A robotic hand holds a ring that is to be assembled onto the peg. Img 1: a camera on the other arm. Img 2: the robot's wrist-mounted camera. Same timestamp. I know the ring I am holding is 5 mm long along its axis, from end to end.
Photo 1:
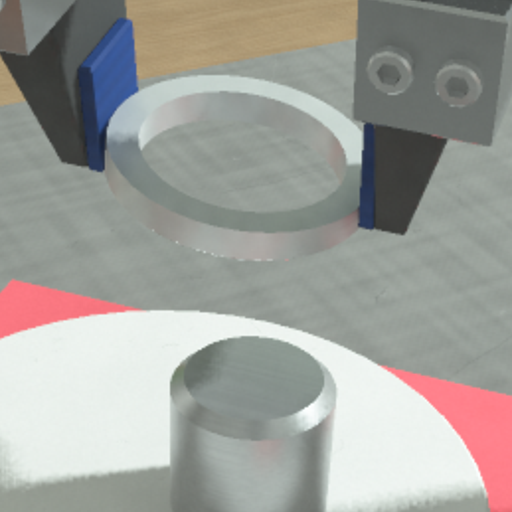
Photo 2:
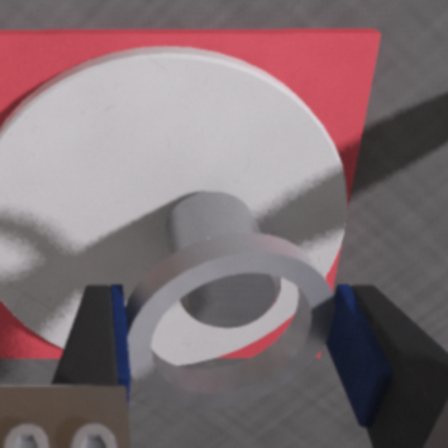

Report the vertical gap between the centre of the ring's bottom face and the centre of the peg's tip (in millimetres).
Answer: 22.1 mm
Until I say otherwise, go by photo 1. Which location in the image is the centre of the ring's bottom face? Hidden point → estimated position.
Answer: x=239, y=177
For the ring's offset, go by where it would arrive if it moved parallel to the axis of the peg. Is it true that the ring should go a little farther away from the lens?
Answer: No
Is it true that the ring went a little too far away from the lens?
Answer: Yes
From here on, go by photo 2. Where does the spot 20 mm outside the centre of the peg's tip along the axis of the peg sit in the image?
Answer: x=257, y=369
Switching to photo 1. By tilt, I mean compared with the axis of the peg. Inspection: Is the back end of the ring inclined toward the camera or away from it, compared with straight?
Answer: The back end is inclined 6° toward the camera.
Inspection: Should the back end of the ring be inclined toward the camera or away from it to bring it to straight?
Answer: The back end should be inclined 6° away from the camera.
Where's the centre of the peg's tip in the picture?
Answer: x=254, y=376
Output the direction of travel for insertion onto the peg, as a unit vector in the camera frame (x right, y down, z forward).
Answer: [-0.05, 0.77, 0.63]
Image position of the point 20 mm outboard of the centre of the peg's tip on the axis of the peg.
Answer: x=259, y=258
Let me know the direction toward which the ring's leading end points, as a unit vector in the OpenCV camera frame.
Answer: [-0.16, 0.70, 0.70]
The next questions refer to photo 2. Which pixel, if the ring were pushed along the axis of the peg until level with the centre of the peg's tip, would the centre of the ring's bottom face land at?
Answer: x=198, y=236
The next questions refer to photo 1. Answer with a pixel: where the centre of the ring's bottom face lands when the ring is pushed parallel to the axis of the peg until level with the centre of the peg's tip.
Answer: x=235, y=304
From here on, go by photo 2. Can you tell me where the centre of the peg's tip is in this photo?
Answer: x=231, y=294
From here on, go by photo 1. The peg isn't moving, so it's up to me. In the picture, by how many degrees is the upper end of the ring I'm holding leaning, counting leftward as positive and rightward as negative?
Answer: -6°
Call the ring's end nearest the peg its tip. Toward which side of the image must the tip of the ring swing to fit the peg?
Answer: Right
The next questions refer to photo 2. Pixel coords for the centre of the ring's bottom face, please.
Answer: x=222, y=313
